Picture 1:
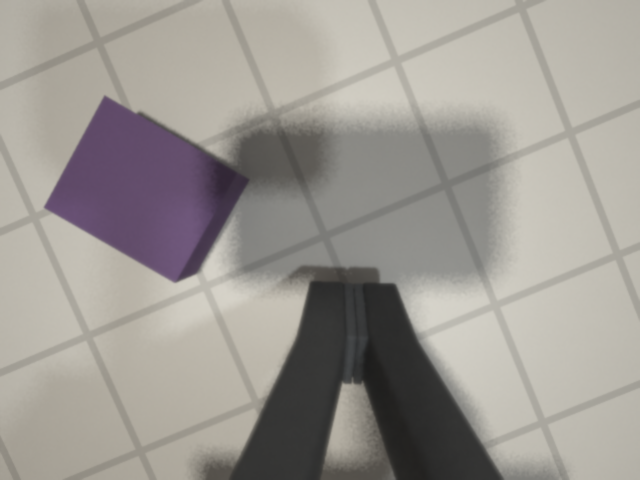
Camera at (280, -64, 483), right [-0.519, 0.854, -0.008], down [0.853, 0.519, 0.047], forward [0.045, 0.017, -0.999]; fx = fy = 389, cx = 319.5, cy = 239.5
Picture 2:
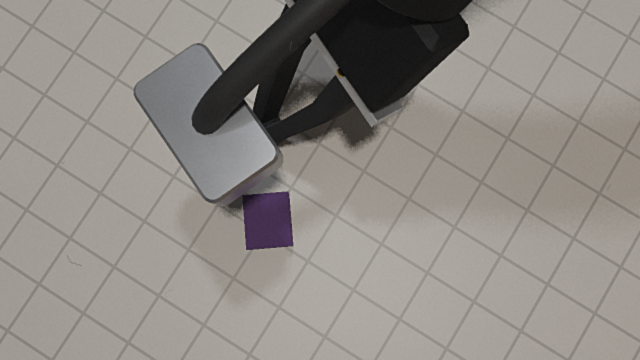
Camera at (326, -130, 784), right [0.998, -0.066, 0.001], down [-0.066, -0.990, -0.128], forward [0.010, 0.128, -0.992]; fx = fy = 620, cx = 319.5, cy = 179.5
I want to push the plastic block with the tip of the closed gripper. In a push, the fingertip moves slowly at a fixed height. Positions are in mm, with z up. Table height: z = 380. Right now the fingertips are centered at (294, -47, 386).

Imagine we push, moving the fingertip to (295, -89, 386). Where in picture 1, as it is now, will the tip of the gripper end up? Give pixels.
(205, 221)

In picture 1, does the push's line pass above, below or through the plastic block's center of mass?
Through it

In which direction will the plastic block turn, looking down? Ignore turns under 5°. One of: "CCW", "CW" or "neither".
neither

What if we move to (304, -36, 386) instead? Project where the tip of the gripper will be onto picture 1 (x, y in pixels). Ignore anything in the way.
(367, 362)
